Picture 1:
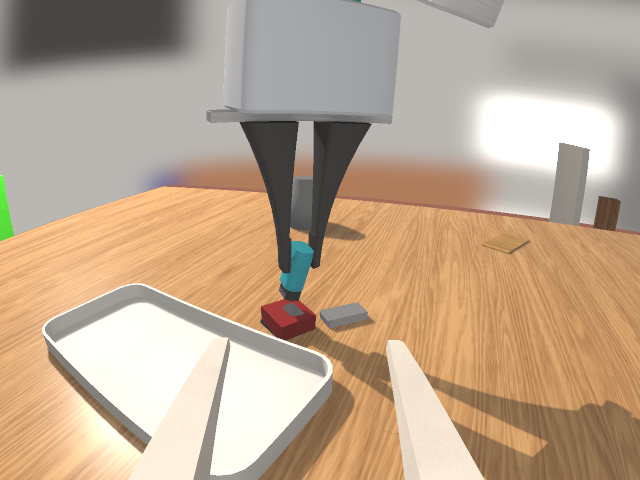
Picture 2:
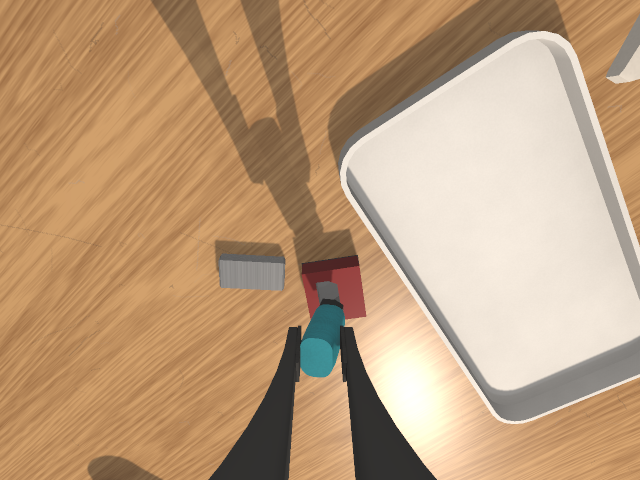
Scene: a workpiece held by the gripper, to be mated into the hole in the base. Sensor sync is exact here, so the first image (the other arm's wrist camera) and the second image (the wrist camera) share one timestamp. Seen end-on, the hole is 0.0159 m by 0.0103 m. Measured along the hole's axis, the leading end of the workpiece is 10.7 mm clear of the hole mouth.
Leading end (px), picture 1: (287, 294)
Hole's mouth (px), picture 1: (292, 309)
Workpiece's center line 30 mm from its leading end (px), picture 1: (298, 258)
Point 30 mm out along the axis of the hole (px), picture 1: (293, 273)
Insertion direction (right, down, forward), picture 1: [-0.06, 0.91, 0.40]
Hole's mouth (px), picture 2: (328, 295)
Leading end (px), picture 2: (333, 314)
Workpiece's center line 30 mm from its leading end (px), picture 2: (320, 346)
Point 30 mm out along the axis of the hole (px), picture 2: (330, 329)
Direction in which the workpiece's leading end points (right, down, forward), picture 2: [0.20, -0.28, 0.94]
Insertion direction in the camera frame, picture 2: [0.00, -0.37, 0.93]
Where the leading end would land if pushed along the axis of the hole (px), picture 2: (332, 303)
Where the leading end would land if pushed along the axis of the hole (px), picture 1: (287, 307)
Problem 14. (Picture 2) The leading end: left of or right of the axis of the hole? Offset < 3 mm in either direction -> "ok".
ok
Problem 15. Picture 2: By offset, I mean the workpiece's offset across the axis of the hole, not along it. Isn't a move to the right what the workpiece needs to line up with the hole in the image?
No
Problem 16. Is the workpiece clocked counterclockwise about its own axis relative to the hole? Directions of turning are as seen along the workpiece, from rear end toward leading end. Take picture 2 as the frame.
No
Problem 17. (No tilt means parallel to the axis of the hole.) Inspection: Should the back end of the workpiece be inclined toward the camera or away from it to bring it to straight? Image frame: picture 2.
The back end should be inclined 6° away from the camera.
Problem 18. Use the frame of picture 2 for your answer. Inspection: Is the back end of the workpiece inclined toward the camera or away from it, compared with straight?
The back end is inclined 6° toward the camera.
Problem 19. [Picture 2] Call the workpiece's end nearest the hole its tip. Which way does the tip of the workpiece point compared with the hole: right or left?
Right
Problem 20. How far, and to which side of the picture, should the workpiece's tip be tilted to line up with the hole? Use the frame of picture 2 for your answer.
11° to the left
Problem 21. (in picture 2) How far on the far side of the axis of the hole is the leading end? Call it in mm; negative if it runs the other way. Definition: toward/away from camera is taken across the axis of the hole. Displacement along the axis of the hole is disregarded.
4.4
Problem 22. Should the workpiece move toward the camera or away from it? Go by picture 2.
toward
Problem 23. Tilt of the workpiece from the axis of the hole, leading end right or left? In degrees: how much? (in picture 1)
Left, 13°
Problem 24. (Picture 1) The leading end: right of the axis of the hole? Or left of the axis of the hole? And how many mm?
Left, 3.5 mm
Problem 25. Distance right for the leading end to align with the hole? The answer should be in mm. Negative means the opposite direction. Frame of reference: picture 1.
3.5
